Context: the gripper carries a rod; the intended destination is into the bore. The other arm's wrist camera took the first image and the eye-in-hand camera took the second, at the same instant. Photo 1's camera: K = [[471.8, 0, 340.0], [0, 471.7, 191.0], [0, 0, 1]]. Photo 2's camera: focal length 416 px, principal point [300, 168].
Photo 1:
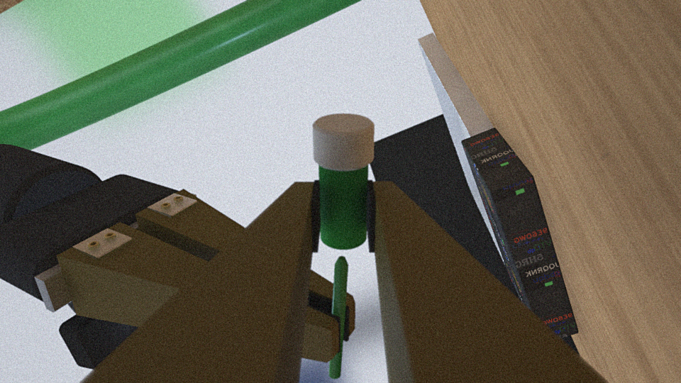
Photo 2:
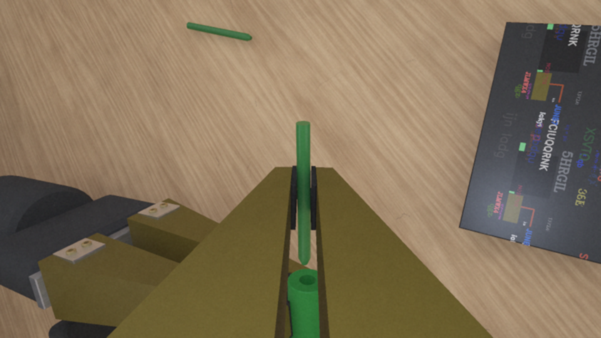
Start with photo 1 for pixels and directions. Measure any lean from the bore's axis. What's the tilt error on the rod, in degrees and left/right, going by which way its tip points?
3° right

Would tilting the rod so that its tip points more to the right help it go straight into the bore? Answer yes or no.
no

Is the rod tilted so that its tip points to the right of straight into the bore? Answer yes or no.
yes

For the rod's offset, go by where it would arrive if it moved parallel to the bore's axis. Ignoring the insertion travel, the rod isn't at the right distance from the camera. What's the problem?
It's too close to the camera.
